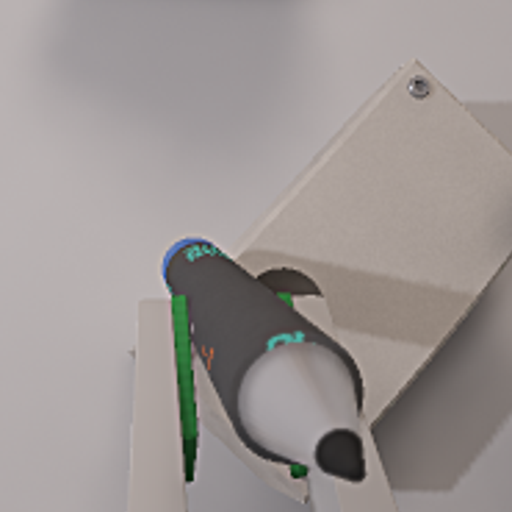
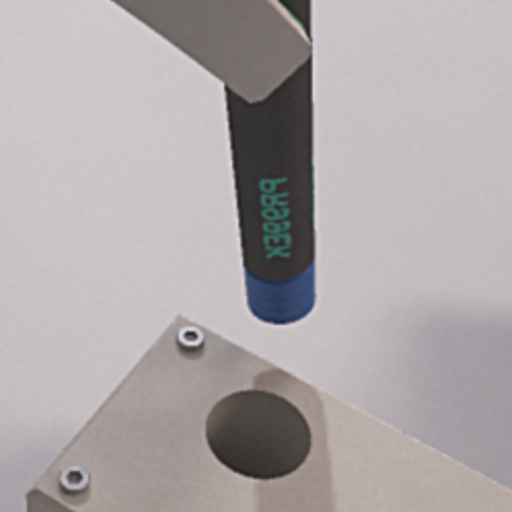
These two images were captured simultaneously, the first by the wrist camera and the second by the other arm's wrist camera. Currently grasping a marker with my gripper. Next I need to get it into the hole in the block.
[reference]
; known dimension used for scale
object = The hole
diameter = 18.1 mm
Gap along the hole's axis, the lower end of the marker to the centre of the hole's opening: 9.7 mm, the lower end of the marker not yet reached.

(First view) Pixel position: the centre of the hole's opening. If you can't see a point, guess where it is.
[282, 311]
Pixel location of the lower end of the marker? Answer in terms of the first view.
[192, 267]
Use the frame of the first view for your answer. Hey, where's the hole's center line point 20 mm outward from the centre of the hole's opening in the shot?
[307, 304]
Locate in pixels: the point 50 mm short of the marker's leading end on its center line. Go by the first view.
[224, 308]
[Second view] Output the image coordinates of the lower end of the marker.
[281, 302]
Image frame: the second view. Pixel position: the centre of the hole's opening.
[258, 433]
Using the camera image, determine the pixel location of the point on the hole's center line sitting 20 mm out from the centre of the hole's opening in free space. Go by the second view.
[280, 360]
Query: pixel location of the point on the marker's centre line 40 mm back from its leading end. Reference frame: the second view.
[270, 113]
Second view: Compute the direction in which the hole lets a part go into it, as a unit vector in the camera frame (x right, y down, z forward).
[-0.08, 0.59, 0.80]
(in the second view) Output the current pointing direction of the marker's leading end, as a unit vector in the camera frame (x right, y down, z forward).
[0.15, 0.59, 0.80]
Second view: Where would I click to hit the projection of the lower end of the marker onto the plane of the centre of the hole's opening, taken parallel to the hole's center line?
[271, 337]
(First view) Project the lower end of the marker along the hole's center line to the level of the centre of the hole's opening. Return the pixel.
[186, 273]
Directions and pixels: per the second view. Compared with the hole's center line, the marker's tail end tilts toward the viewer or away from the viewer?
Toward
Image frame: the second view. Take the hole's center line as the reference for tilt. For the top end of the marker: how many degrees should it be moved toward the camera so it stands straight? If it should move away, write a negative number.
-4°
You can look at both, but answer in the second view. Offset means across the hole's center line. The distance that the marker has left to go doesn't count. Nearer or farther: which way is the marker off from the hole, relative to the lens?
Farther
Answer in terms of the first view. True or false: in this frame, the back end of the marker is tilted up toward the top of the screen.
False
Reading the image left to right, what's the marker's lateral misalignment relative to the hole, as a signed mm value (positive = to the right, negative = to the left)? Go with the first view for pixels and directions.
-19.7 mm
